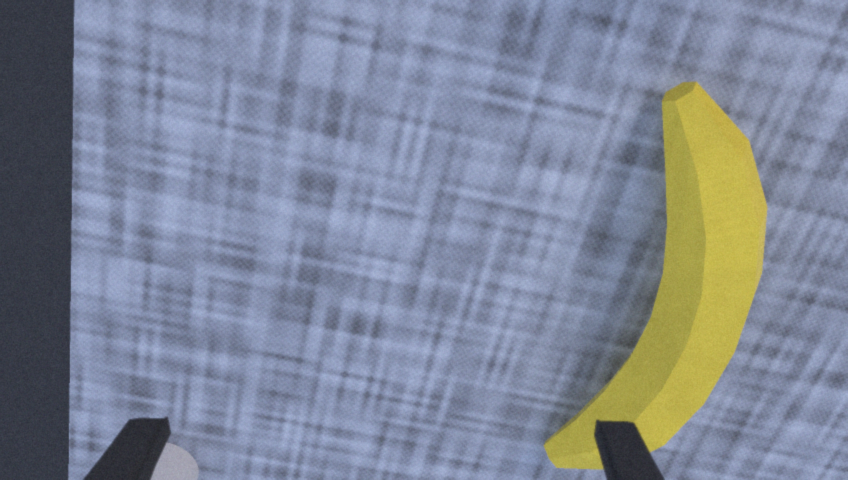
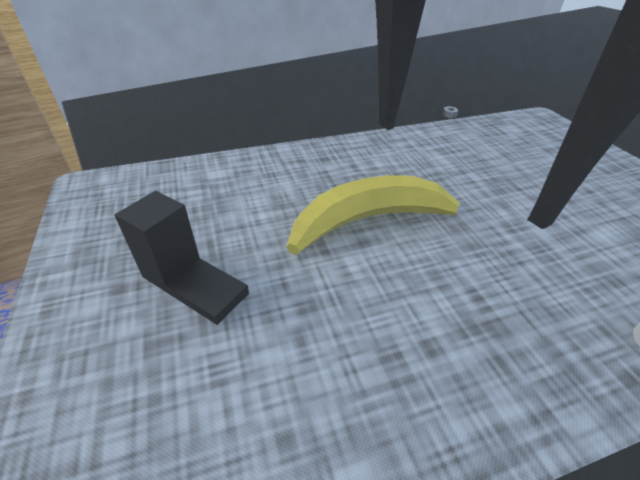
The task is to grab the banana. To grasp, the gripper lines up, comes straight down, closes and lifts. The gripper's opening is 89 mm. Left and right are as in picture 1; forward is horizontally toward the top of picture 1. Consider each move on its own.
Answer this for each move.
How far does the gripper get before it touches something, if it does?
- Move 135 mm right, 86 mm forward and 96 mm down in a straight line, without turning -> All the way
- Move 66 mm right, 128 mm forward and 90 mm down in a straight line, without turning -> About 143 mm
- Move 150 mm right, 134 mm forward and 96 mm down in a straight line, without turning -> About 214 mm
